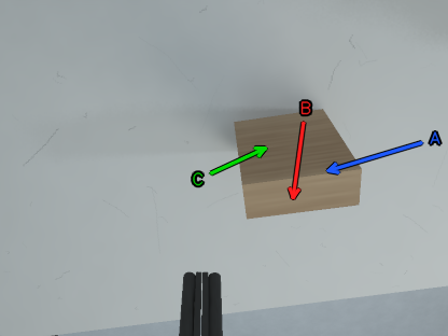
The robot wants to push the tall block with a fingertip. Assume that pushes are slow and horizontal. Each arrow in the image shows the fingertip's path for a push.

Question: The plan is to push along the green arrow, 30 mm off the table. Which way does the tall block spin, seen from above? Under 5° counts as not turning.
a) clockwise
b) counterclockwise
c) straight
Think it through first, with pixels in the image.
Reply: The push goes from (211, 173) to (264, 148).
In the image, it goes mostly right.
The center of mass is at (288, 158). Projected to the push's height, it's at (286, 150).
The push's line passes above the center of mass.
Pushing right, above the center of mass, turns it clockwise.
Answer: a
